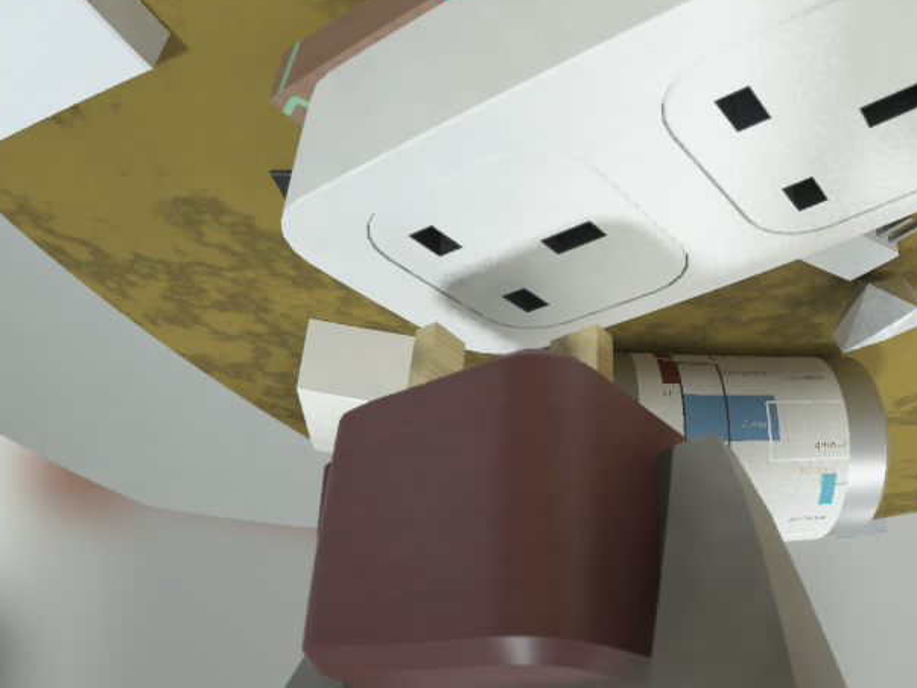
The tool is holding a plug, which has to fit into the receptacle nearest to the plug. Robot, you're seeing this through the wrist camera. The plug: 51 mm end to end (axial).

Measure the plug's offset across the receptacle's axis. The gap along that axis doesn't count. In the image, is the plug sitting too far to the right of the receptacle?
Yes
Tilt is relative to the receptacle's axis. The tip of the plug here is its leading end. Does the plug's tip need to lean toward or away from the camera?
It needs to lean toward the camera.
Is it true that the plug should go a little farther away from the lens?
No
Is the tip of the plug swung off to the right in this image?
Yes.
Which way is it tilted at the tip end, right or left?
right
